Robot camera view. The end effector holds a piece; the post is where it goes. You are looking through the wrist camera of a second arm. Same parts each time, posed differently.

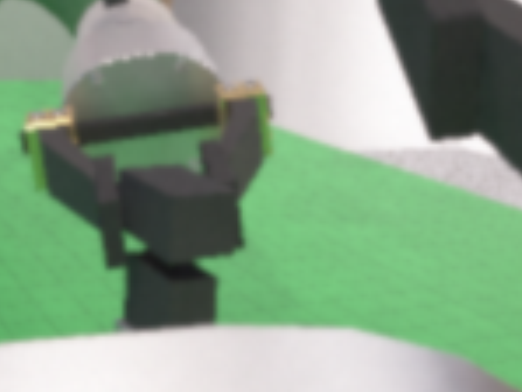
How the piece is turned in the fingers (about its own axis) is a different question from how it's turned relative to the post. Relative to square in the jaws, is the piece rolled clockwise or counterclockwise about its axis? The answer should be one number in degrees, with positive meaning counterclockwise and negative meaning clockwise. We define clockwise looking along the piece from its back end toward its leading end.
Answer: 23
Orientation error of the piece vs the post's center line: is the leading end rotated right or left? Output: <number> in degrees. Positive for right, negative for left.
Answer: 0
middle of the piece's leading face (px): [173, 241]

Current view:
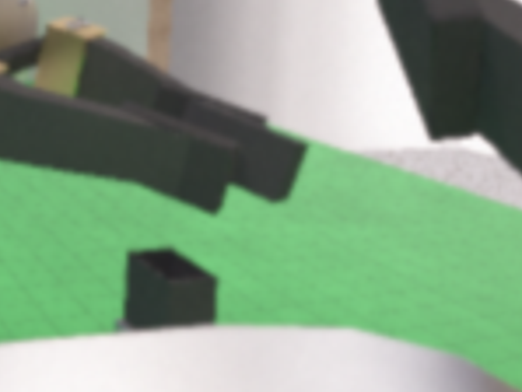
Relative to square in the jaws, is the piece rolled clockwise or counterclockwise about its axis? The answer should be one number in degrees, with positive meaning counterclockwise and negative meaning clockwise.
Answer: -3
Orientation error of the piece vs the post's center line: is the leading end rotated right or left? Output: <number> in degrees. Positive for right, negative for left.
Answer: -18
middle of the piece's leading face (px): [228, 179]
